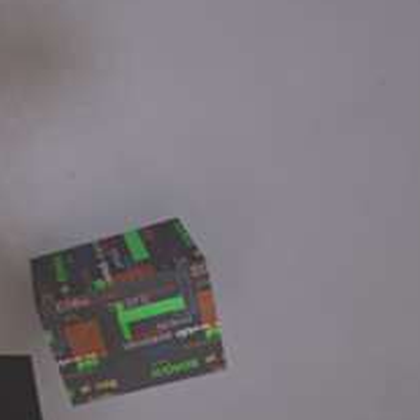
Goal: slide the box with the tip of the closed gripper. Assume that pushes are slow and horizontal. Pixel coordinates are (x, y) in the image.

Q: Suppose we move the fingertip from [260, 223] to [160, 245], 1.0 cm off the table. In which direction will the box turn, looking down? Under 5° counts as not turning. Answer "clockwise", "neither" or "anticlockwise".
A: anticlockwise
